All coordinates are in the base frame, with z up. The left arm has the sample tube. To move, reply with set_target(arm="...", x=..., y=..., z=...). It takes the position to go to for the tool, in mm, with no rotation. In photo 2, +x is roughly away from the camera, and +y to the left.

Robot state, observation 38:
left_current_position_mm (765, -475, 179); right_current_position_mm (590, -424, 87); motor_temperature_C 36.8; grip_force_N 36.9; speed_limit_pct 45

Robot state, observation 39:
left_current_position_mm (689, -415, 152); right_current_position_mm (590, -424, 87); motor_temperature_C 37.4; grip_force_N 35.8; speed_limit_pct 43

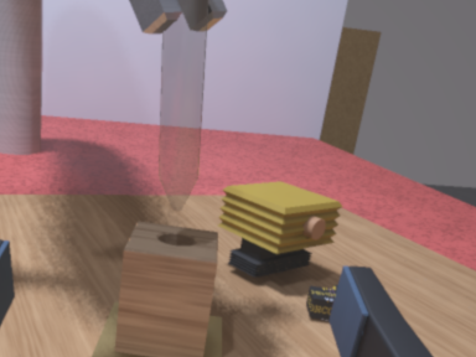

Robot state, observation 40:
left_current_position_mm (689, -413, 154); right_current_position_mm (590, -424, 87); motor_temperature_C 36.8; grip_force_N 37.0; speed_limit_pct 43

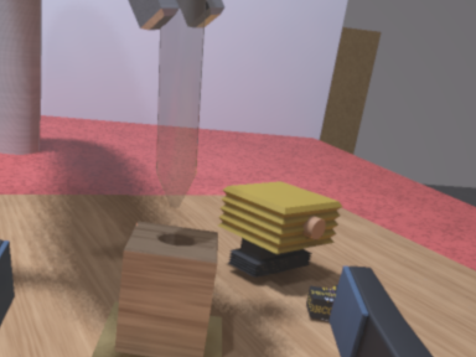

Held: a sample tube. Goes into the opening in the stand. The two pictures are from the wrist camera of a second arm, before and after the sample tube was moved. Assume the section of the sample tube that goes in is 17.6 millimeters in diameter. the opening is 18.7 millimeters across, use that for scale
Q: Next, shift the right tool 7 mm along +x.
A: set_target(arm="right", x=597, y=-424, z=87)
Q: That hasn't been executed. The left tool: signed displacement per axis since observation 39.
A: (0, 2, 2)
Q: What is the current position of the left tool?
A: (689, -413, 154)
